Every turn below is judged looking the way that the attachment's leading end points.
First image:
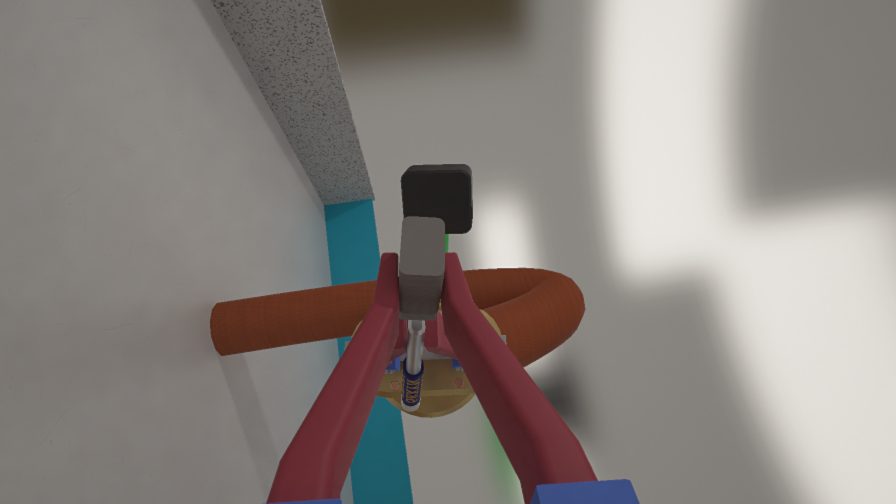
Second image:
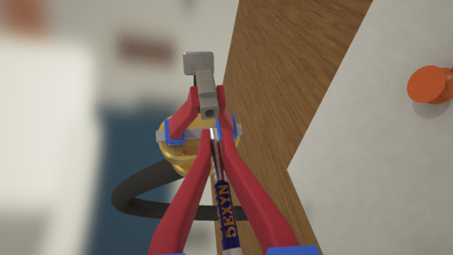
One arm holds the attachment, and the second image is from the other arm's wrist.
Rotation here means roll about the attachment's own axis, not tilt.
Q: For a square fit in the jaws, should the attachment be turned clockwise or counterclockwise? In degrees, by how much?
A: counterclockwise, 4°
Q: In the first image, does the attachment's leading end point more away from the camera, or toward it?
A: away
